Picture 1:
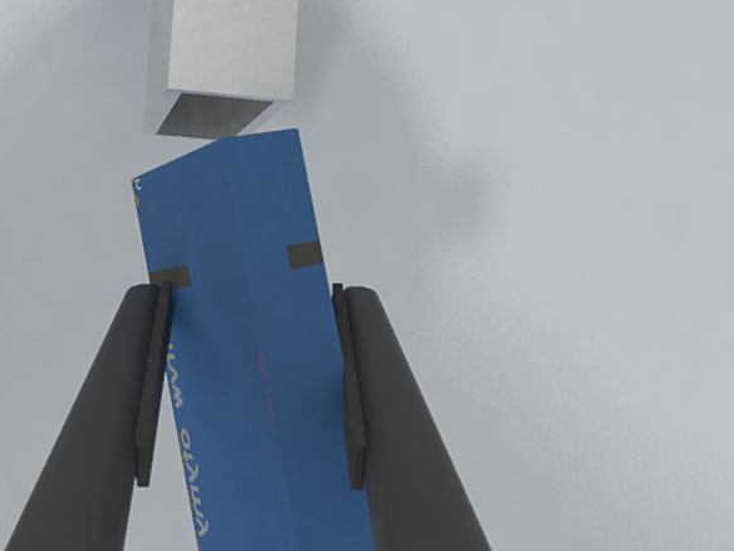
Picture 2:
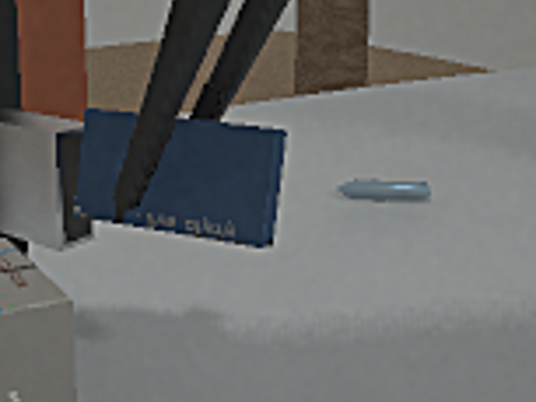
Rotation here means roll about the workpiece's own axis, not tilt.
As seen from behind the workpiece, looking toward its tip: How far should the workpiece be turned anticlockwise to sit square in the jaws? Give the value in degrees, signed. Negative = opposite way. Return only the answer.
25.7
